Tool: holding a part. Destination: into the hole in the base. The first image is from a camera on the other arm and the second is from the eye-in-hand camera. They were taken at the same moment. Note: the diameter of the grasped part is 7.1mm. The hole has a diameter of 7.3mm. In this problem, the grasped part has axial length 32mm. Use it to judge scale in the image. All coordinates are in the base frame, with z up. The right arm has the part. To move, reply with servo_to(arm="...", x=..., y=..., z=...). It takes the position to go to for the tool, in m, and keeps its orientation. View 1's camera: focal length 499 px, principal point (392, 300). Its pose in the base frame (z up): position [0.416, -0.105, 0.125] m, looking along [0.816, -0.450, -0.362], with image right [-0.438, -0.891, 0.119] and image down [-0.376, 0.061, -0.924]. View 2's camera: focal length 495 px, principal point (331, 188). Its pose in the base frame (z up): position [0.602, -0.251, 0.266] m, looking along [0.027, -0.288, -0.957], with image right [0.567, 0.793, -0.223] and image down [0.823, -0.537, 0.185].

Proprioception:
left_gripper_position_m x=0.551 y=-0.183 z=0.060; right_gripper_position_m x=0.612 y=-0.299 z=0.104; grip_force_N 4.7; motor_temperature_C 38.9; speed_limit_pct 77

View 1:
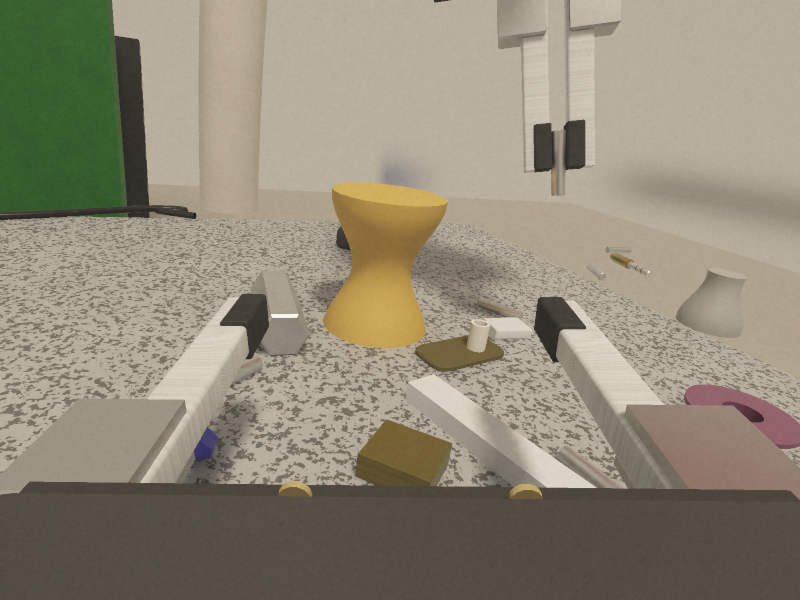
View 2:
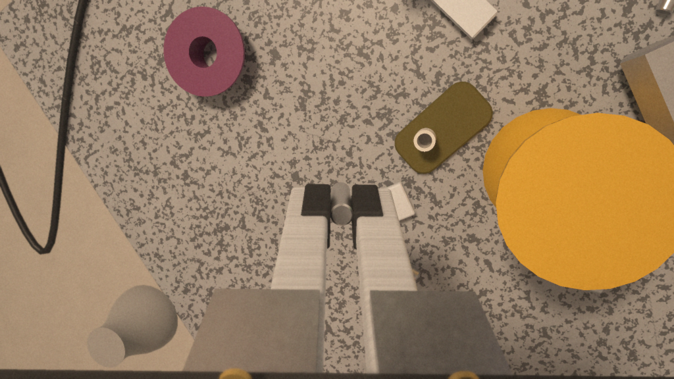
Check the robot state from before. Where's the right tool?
x=0.612 y=-0.299 z=0.104
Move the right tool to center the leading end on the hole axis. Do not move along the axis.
servo_to(arm="right", x=0.617, y=-0.270, z=0.104)
